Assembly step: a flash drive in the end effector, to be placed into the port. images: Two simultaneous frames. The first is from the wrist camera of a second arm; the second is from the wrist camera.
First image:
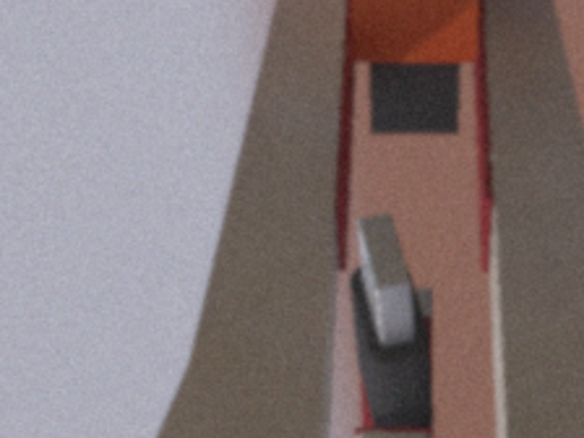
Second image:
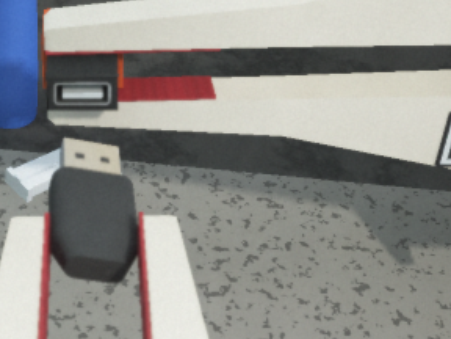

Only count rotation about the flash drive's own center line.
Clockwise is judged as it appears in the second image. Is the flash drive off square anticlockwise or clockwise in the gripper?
Clockwise
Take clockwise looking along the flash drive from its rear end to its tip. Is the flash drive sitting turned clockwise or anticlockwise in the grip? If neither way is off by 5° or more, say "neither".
Clockwise
